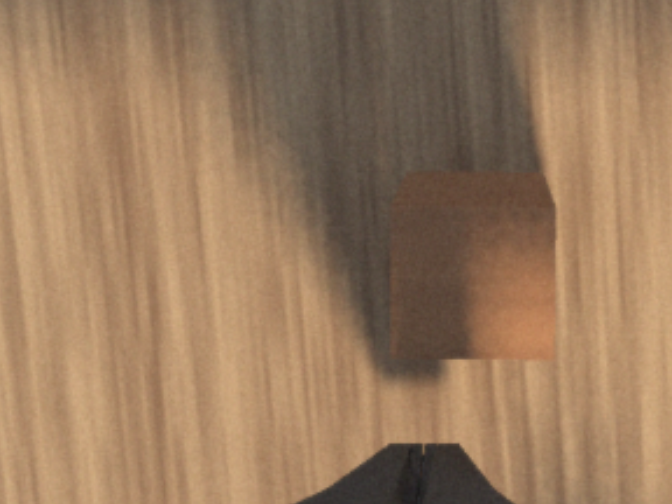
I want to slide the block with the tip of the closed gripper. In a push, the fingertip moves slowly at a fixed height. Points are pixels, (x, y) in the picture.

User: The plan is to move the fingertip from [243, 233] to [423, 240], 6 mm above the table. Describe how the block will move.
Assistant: It slides along with almost no turn.
